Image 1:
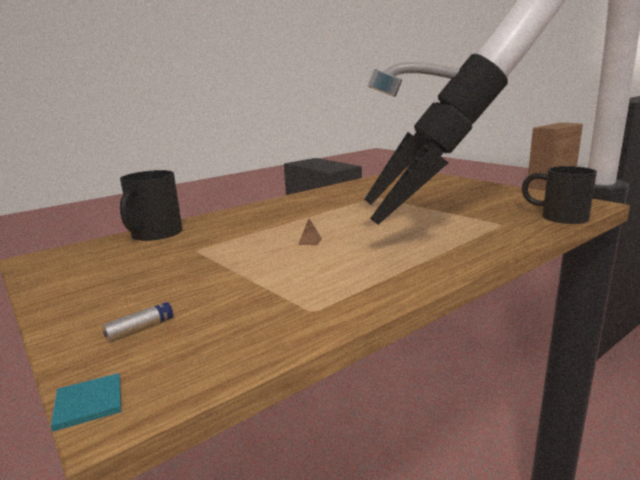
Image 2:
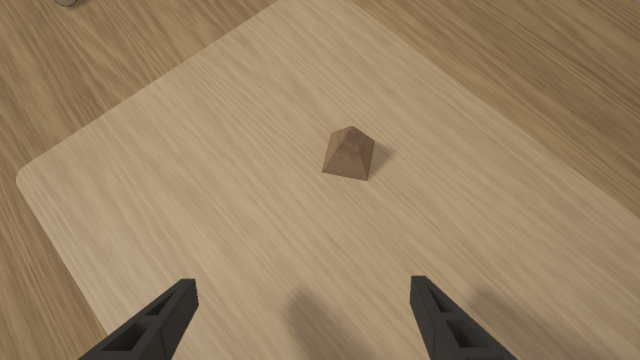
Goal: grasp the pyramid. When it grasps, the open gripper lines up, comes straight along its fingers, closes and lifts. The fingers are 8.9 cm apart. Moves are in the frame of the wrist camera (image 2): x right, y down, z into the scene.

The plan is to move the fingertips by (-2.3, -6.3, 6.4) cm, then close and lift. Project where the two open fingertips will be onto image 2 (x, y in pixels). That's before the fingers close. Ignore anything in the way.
(196, 152) and (344, 149)

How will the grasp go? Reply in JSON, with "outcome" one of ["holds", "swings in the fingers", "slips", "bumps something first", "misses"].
{"outcome": "bumps something first"}

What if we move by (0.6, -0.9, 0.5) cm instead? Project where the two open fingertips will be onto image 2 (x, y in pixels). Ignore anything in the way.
(214, 267) and (420, 264)

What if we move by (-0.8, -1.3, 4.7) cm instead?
(213, 241) and (374, 238)

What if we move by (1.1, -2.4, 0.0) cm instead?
(224, 235) and (437, 232)
